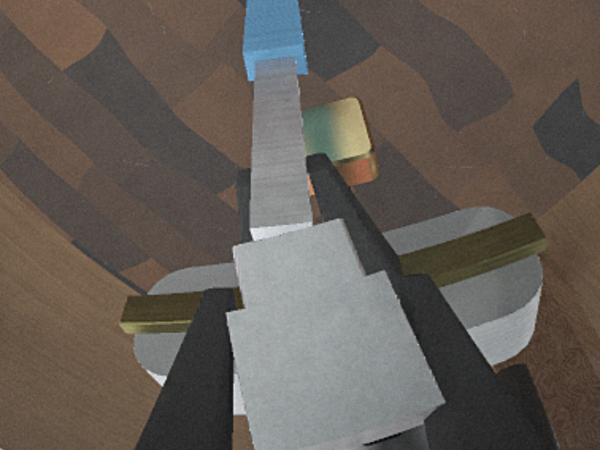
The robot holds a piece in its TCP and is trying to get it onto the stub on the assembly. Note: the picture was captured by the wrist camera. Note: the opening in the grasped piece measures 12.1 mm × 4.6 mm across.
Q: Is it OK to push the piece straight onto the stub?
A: Not yet. Tilt the piece's rear end 10.9° to the left and 2.4° nearer to the camera, pivoting on its leading end. Move the piece 2 mm to the left and 2 mm further from the camera. Then push it straight on.
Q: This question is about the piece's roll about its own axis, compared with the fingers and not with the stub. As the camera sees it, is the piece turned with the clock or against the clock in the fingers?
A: against
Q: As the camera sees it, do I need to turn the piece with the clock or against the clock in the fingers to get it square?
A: with
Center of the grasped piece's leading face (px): (291, 249)
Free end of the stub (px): (282, 231)
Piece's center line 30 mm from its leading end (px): (340, 400)
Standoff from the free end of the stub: 6 mm
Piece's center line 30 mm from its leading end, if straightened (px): (300, 404)
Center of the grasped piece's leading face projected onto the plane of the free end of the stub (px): (290, 226)
